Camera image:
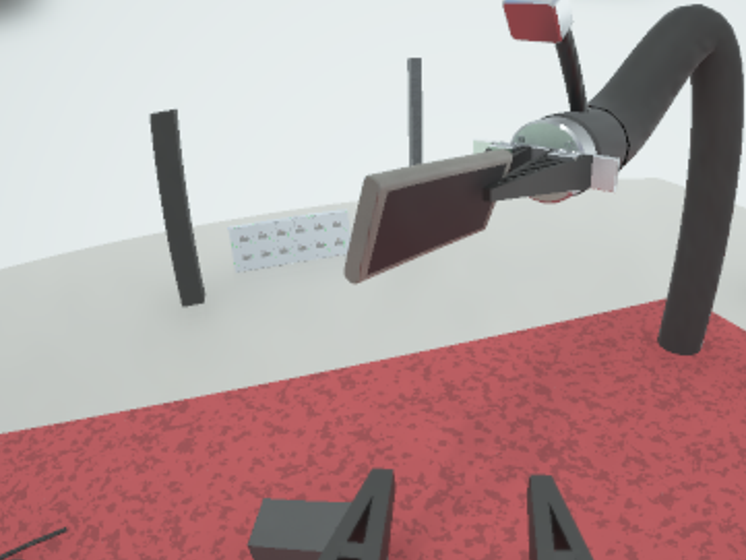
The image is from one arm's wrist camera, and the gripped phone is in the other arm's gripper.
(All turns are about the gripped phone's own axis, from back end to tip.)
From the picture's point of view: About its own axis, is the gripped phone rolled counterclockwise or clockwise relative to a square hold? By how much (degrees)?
Clockwise, 19 deg
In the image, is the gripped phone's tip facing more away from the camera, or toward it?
Toward
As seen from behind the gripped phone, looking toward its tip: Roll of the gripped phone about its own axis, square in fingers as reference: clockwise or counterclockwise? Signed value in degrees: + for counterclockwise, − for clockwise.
19
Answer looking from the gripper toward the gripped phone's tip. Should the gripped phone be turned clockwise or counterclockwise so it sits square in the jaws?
Clockwise
